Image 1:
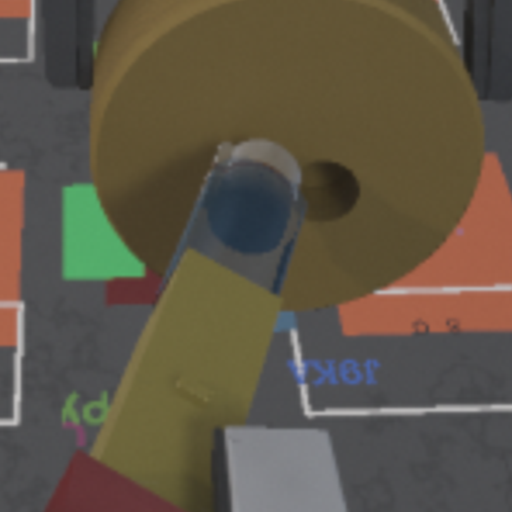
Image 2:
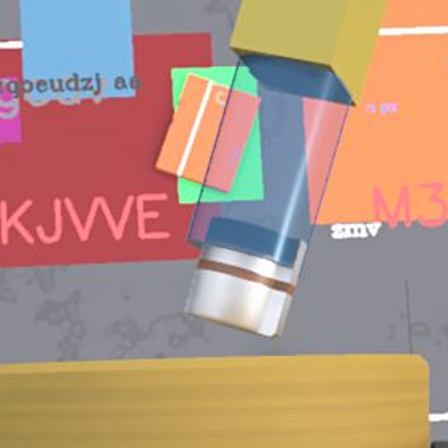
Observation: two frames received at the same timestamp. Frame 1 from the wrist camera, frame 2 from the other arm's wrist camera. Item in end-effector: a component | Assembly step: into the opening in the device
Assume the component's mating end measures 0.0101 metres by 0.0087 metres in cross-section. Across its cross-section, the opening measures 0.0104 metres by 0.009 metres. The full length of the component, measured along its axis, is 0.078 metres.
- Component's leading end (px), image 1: (264,170)
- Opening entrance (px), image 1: (322,191)
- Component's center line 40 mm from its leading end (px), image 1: (173,418)
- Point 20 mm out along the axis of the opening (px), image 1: (346,307)
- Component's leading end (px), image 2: (224,324)
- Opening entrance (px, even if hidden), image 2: (152,363)
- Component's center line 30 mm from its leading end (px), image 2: (307,39)
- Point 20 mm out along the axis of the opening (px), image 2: (147,175)
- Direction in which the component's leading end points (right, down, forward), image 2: [-0.28, 0.96, 0.04]
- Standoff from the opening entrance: 0.4 cm
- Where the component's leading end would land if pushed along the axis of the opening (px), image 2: (225,360)
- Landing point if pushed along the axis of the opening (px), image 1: (261,151)
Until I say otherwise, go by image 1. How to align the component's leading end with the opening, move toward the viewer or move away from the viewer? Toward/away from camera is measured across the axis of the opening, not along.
Away
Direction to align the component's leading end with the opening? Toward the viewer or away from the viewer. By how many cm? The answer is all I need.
Away, 0.7 cm
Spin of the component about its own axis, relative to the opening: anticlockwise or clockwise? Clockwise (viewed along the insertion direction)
Clockwise
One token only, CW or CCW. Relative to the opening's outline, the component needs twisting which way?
CCW
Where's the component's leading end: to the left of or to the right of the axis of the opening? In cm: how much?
Left, 0.6 cm
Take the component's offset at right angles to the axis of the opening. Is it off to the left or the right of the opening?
left
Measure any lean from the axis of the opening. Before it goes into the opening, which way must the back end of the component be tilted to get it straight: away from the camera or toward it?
The back end must be tilted 4° away from the camera.
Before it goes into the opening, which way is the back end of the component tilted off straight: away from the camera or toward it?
The back end is tilted 4° toward the camera.
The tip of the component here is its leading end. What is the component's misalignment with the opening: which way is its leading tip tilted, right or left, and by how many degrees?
Right, 17 degrees
